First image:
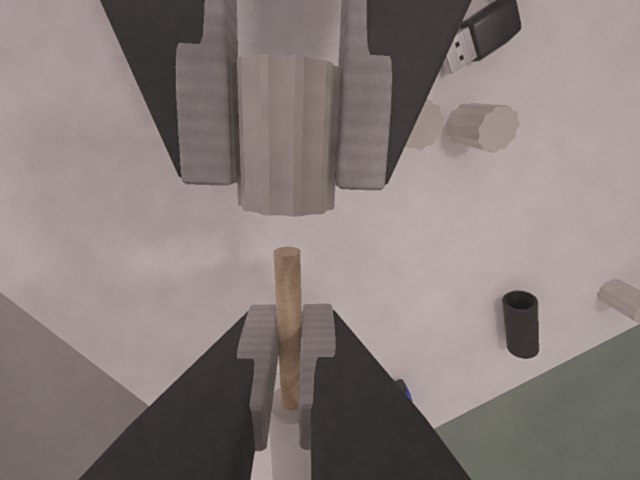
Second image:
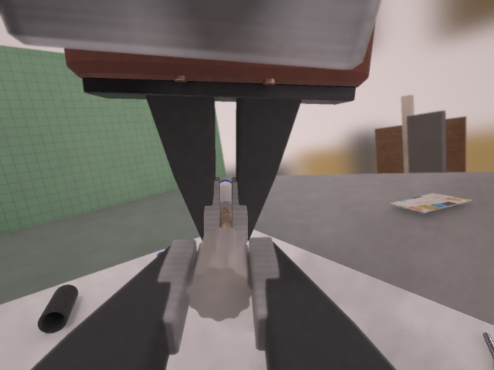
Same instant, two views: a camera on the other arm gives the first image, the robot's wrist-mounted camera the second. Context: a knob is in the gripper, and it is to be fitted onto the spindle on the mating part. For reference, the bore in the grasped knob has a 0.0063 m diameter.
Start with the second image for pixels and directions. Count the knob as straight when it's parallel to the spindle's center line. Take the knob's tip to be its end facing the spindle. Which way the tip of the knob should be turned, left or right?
It should be turned to the left.
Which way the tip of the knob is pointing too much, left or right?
It points too much to the right.
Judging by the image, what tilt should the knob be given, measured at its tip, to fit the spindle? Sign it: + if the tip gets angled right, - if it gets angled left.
-2°
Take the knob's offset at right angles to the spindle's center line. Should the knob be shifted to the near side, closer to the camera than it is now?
No
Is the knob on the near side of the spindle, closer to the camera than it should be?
Yes
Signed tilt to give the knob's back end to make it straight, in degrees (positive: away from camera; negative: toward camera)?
-2°
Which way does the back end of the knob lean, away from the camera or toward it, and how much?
Away from the camera, 2 degrees.
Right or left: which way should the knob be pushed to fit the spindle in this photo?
It should be pushed to the right.
